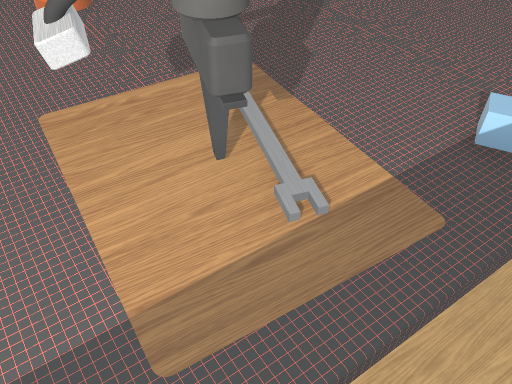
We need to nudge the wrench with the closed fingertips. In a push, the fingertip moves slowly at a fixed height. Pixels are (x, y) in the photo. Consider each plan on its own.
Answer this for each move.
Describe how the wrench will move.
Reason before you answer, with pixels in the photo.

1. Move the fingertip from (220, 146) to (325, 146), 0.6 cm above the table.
Center of mass: (273, 151)
Looking along the push, its line passes 0.7 cm left of the center of mass.
Pushing on the left turns it clockwise.
Answer: It slides, and turns clockwise by about 30° (seen from above).

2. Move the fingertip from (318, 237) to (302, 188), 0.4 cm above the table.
Center of mass: (273, 151)
Looking along the push, its line passes 1.6 cm right of the center of mass.
The fingertip meets that side 81° from head-on, so it slides along it, and the force ends up near the center of mass.
Answer: It slides along with almost no turn.

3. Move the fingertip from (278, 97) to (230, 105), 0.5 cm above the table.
Center of mass: (273, 151)
Looking along the push, its line passes 9.3 cm right of the center of mass.
Pushing on the right turns it counterclockwise.
Answer: It slides, and turns counterclockwise by about 15° (seen from above).

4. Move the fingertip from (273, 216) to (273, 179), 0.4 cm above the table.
Center of mass: (273, 151)
The line of the push goes through the center of mass.
That leaves almost no lever to turn it.
Answer: It slides along with almost no turn.

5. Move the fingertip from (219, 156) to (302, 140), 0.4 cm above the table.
Center of mass: (273, 151)
Looking along the push, its line passes 0.9 cm left of the center of mass.
Pushing on the left turns it clockwise.
Answer: It slides, and turns clockwise by about 25° (seen from above).
